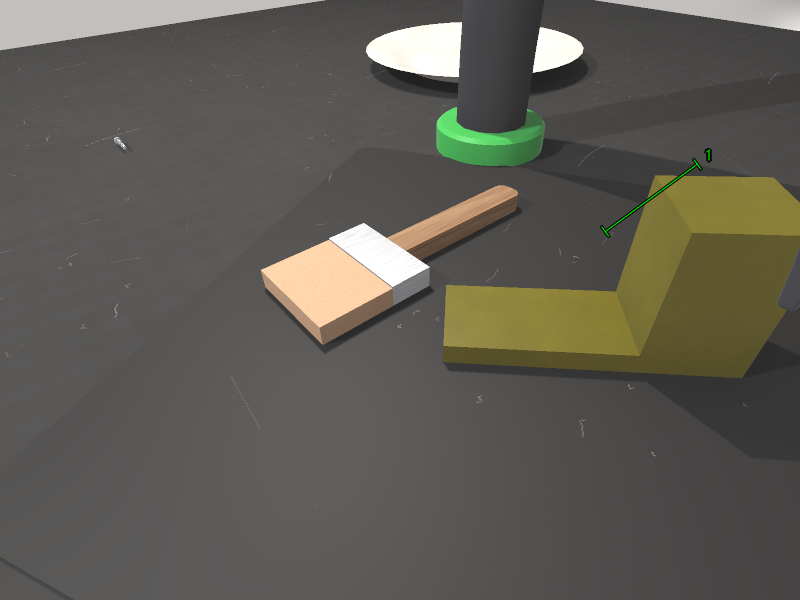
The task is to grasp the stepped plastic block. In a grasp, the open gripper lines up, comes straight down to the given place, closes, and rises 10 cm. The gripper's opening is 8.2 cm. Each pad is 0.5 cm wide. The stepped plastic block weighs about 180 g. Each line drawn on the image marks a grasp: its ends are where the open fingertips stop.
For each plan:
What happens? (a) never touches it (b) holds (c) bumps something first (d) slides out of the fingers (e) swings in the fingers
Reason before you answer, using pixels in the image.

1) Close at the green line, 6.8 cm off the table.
Open fingertips: (605, 231) and (697, 164)
Way in: clear.
The fingers overlap it by 0.7 cm from their tips.
They meet a corner or a slope.
That's too steep for friction to hold.
Answer: d
